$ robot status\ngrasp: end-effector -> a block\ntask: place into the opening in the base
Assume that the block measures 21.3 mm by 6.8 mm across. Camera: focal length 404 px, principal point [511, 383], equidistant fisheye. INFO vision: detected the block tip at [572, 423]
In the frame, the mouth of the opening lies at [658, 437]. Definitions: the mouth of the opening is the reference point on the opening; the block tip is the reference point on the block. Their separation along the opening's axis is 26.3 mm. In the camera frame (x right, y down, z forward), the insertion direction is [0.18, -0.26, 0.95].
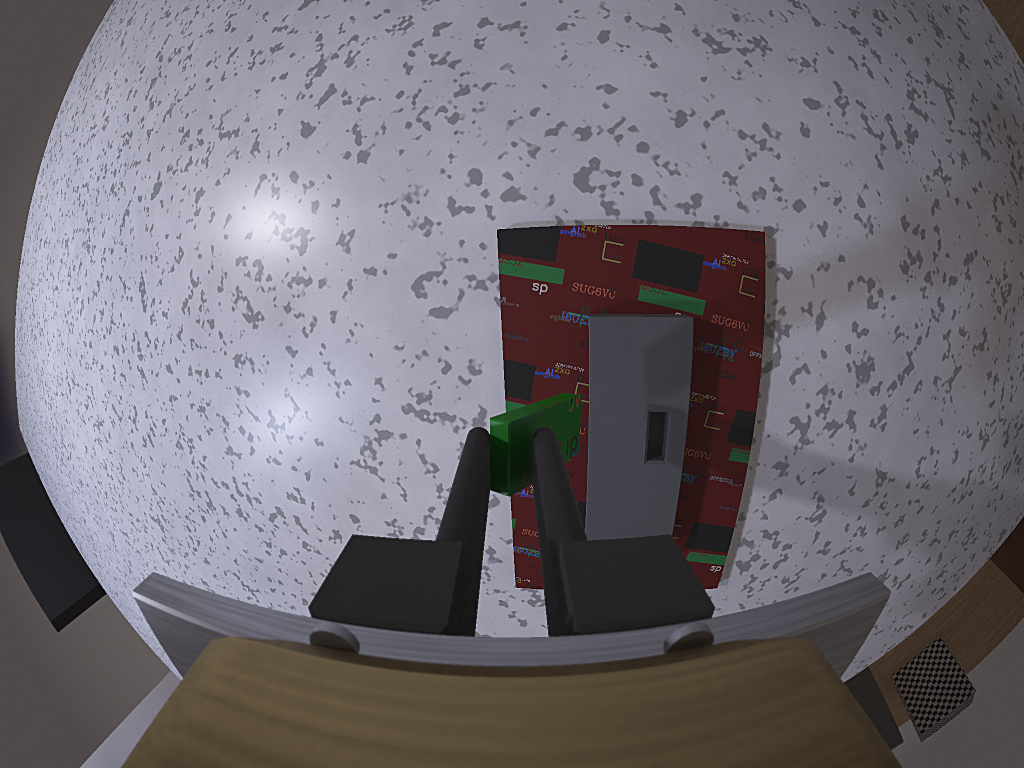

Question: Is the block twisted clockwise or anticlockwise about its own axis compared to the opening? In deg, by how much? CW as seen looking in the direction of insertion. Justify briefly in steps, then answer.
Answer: Across its leading end, its midline runs from [570, 450] to [573, 395]
Matched to the opening, that would run from [571, 450] to [572, 395]
So it's rolled about 1° clockwise
Final answer: clockwise, 1 deg

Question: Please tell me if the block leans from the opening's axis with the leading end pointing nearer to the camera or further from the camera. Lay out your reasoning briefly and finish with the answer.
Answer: Leading end at [572, 423]
30 mm back along its center line: [526, 445]
If it were straight, that would be at [568, 459]
The difference has a component of 17.7 px nearer to the camera
At about 3.18 px/mm, that's 17.7 / 3.18 = 5.6 mm
Its rear end leans asin(5.6 / 30) = 11° that way, so its leading end points further from the camera
Final answer: further

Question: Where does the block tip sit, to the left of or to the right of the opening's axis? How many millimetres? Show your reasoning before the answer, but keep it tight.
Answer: Leading end at [572, 423], opening at [658, 437]
Gap along the axis ≈ 26.3 mm
Pushed straight in, it lands at [574, 401]
Its miss has a component of 75.0 px to the left
Scale that way ≈ 2.36 px/mm
Offset = 75.0 / 2.36 = 31.8 mm
Final answer: left, 31.8 mm

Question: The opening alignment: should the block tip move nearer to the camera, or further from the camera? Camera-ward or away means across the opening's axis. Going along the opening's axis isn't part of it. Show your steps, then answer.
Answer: Leading end at [572, 423], opening at [658, 437]
Gap along the axis ≈ 26.3 mm
Pushed straight in, it lands at [574, 401]
Its miss has a component of 53.5 px nearer to the camera
Scale that way ≈ 2.22 px/mm
Offset = 53.5 / 2.22 = 24.1 mm
Final answer: further

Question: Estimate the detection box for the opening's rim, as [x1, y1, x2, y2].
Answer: [646, 412, 669, 461]
